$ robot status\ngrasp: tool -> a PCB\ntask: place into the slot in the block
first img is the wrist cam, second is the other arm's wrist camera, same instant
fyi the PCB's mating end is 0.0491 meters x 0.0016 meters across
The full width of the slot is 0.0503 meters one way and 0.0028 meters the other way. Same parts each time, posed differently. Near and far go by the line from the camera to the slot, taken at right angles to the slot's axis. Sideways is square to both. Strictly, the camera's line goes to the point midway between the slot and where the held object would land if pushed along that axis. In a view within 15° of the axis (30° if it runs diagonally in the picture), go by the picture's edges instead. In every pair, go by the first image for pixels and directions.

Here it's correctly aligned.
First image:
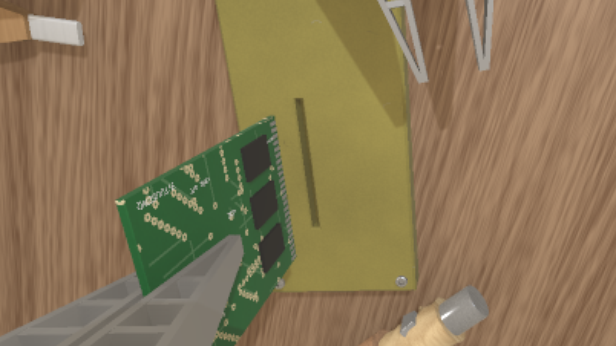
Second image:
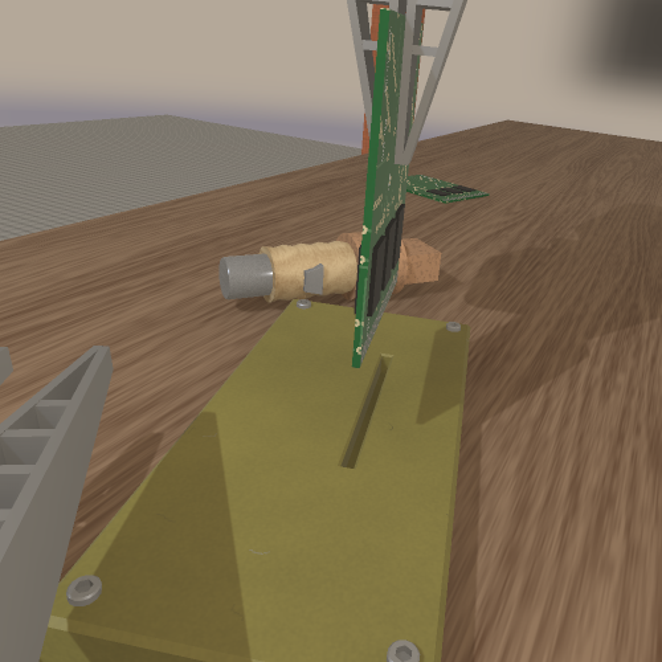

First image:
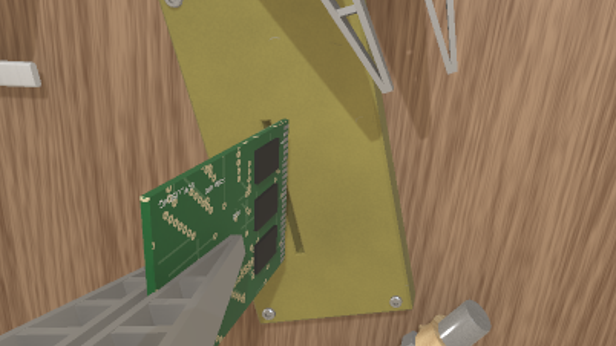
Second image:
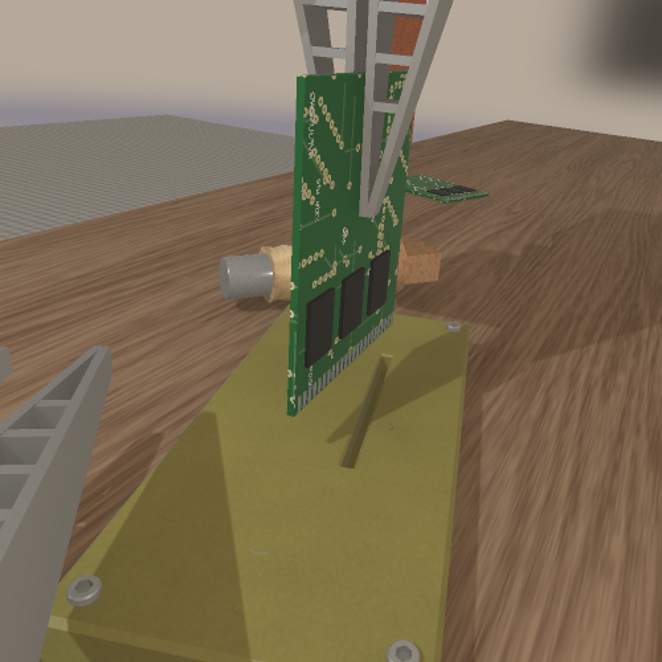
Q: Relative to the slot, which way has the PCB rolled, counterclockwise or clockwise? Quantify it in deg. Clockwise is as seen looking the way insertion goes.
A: clockwise, 14.6 degrees

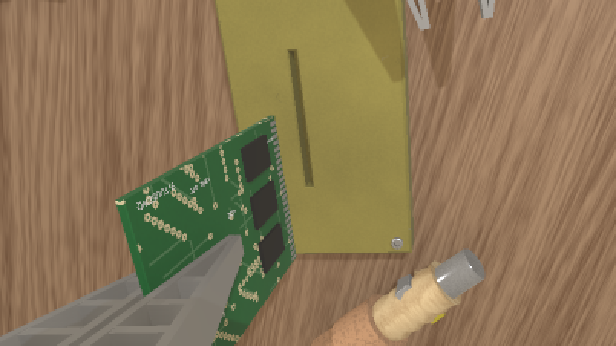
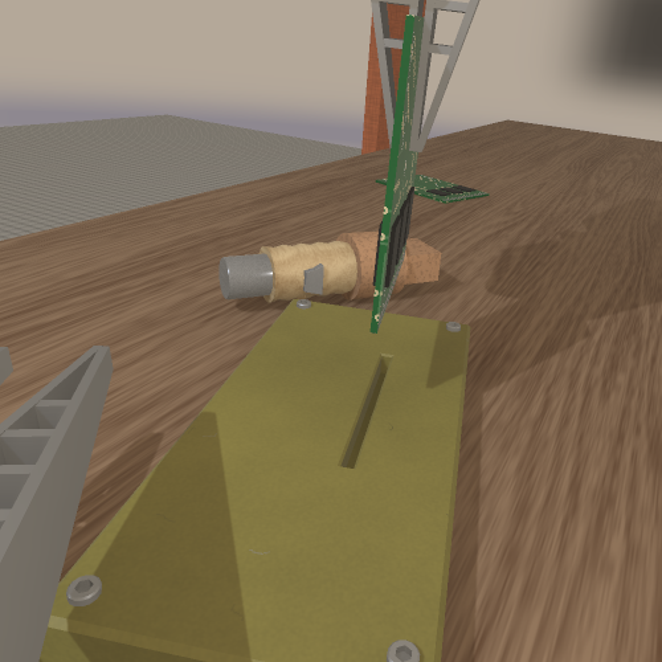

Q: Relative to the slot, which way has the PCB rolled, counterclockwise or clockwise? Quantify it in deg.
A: counterclockwise, 1.1 degrees

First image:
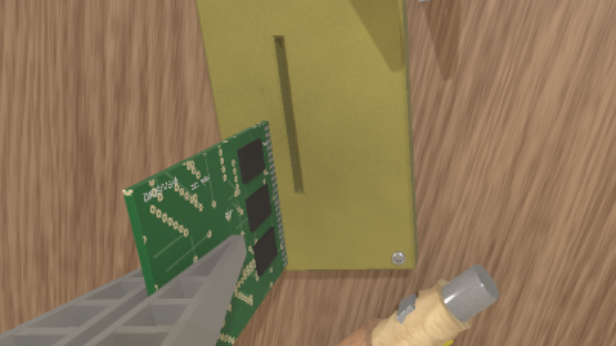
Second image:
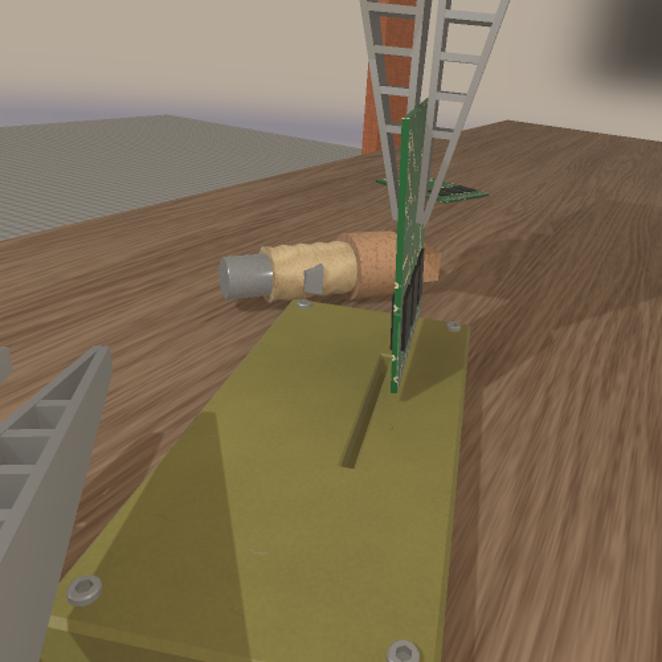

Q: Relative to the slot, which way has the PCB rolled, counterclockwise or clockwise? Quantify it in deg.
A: 0.0 degrees

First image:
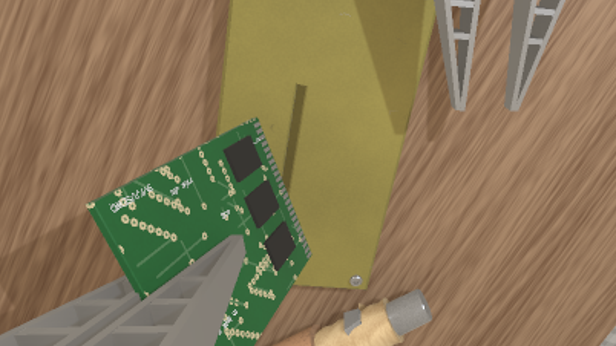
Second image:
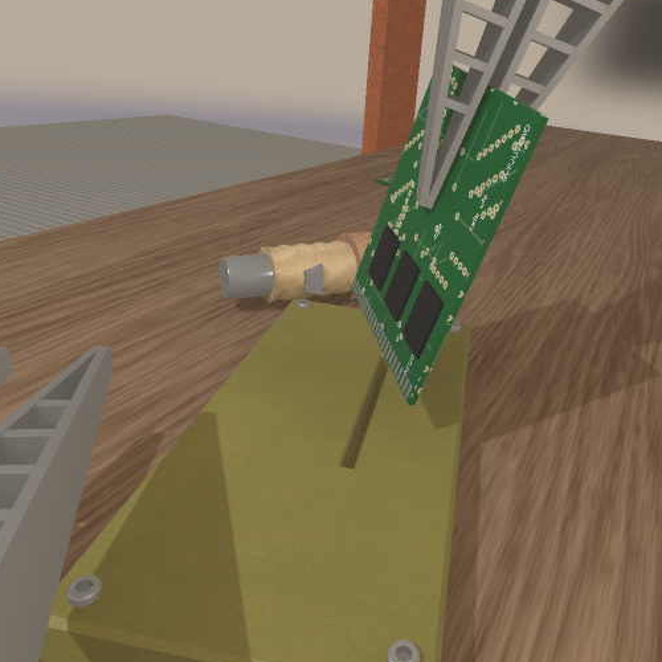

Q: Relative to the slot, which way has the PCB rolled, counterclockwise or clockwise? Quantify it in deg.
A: counterclockwise, 28.9 degrees

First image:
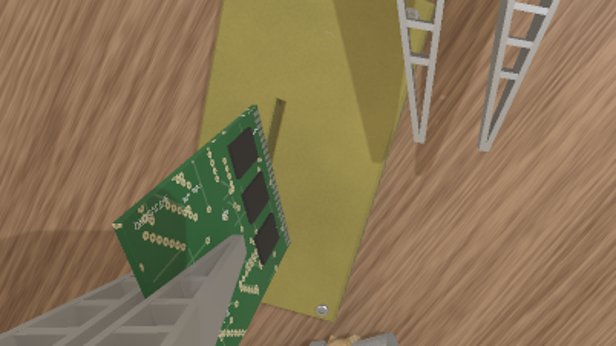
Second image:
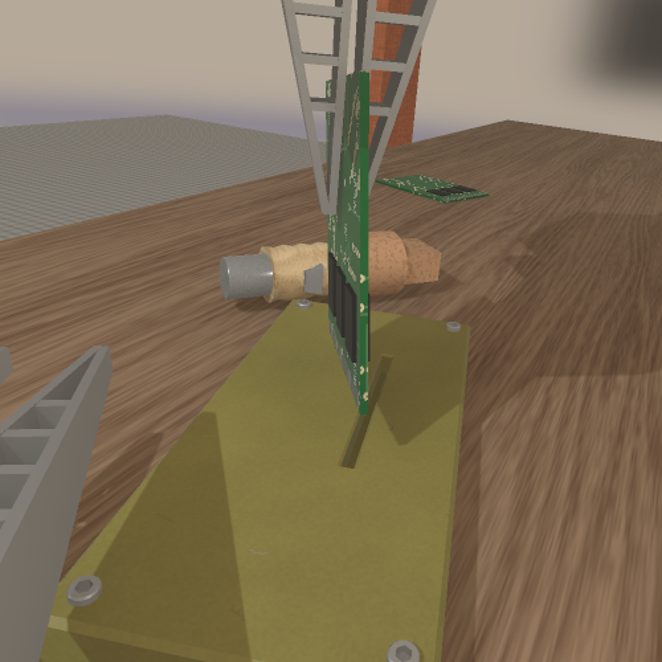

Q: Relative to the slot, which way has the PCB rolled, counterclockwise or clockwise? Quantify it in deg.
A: counterclockwise, 21.7 degrees
